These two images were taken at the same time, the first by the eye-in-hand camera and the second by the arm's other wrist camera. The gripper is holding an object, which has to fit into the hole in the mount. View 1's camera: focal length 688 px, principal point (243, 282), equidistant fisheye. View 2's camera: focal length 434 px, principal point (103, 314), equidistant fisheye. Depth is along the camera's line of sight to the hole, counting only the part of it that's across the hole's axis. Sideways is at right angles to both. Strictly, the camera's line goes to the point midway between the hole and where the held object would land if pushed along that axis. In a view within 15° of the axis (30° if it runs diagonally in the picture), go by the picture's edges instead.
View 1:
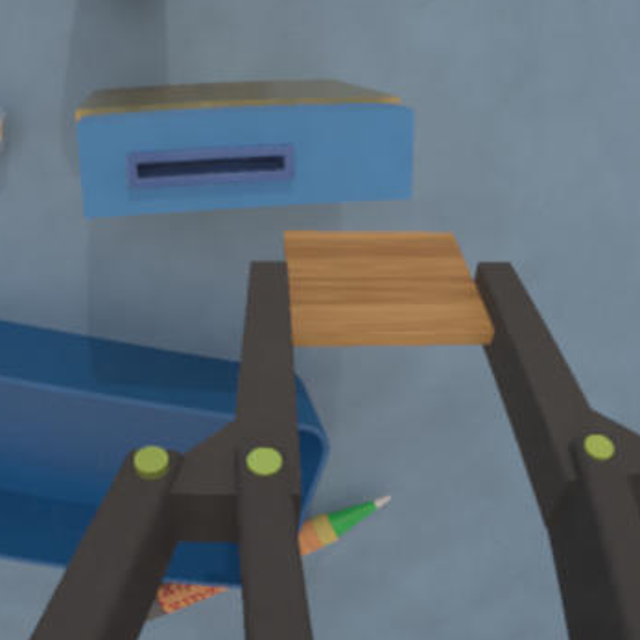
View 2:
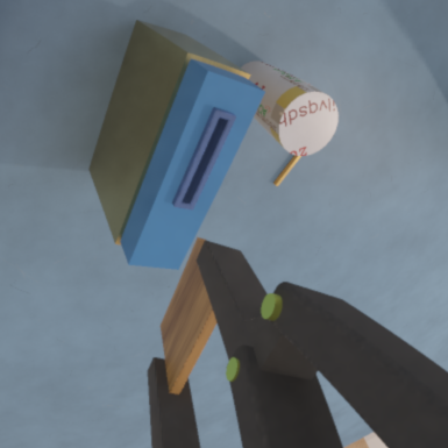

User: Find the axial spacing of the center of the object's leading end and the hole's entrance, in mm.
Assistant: 36.2
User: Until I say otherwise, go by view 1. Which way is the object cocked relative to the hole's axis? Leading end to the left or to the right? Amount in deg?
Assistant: 8° right
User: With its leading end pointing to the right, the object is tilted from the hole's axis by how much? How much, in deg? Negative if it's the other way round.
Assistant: +8
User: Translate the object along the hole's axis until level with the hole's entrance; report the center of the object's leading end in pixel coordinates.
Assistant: (328, 198)
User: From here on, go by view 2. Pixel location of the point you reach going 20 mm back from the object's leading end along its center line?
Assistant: (190, 318)
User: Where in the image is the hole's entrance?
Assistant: (204, 163)
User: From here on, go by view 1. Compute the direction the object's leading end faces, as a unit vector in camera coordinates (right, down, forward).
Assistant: [0.01, -0.59, 0.81]
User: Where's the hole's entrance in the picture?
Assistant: (211, 167)
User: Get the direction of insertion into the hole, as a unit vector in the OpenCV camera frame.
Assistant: [-0.13, -0.35, 0.93]
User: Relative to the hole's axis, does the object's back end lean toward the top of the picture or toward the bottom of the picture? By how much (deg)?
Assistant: 15° down
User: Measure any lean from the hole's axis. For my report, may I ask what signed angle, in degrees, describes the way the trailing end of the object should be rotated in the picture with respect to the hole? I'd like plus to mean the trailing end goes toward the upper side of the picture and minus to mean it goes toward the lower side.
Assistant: +15°
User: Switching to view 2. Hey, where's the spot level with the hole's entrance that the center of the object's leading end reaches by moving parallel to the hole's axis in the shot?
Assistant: (153, 223)
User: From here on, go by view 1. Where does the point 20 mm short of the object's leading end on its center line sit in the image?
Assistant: (382, 290)
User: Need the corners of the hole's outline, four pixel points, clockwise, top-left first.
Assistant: (136, 164), (285, 155), (285, 170), (137, 179)
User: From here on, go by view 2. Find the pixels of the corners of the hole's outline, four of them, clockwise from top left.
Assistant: (219, 117), (229, 120), (190, 204), (181, 203)
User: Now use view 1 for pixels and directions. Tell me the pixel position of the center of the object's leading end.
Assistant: (369, 237)
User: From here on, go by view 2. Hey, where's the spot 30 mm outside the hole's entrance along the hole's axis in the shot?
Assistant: (237, 206)
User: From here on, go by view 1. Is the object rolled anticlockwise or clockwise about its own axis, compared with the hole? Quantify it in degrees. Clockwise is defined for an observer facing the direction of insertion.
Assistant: 0°
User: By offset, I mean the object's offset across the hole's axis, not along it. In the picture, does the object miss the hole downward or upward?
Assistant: It misses downward in the picture.
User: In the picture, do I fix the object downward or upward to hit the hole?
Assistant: Fix it upward in the picture.
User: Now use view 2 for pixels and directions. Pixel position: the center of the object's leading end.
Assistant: (182, 284)
